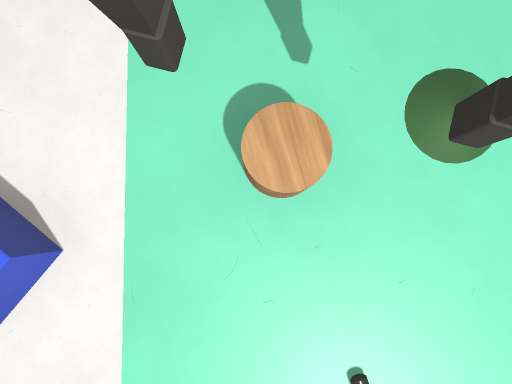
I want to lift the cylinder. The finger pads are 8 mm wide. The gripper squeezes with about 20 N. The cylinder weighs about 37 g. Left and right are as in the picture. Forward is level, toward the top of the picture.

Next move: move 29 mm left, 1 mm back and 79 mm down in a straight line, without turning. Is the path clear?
Yes
